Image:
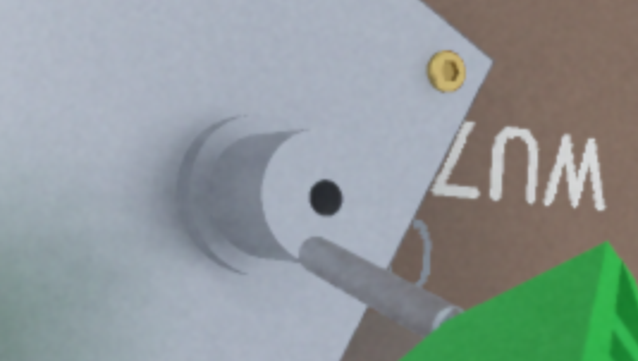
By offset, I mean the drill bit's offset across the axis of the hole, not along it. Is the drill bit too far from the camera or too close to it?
Too close to the camera, by 6 mm.
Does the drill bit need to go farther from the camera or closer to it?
Farther from the camera, by 6 mm.
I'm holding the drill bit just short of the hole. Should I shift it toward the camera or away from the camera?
I should shift it away from the camera.
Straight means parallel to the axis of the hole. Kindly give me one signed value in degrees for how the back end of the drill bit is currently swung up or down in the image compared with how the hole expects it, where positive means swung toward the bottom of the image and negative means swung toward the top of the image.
+10°
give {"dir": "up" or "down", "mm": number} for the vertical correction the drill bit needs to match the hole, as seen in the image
{"dir": "up", "mm": 5}
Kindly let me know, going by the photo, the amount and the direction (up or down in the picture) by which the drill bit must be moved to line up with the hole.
Up, 5 mm
